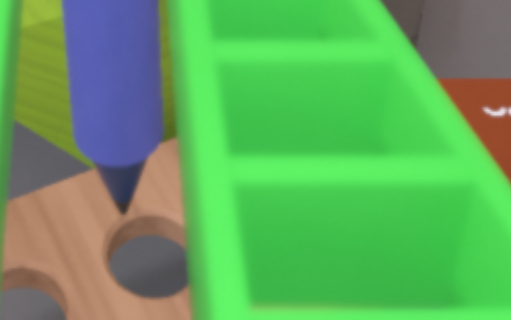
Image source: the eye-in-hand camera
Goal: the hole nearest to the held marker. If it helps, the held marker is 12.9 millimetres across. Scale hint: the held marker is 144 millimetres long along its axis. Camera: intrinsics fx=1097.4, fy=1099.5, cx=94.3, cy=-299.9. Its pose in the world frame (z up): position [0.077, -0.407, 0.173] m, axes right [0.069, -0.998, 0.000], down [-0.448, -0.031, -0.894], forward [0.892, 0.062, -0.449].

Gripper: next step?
Swing the held marker's back end 3 degrees right, pivoting on its leading end. Move the held marker 4.7 mm right. Then guide it straight in.
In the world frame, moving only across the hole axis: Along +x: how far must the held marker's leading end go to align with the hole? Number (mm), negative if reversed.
+0.5
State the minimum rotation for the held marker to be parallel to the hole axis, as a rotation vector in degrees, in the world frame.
[3, 0, 0]
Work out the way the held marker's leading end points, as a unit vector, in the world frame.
[0.00, -0.05, -1.00]
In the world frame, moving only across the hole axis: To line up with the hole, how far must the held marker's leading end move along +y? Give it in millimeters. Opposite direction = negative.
-4.7
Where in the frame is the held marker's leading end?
(123, 211)
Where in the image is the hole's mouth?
(153, 251)
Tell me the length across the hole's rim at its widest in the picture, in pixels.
92 px
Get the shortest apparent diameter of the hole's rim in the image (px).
82 px
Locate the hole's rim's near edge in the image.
(153, 294)
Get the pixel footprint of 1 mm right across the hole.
6.5
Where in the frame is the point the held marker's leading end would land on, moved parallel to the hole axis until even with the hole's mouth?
(122, 252)
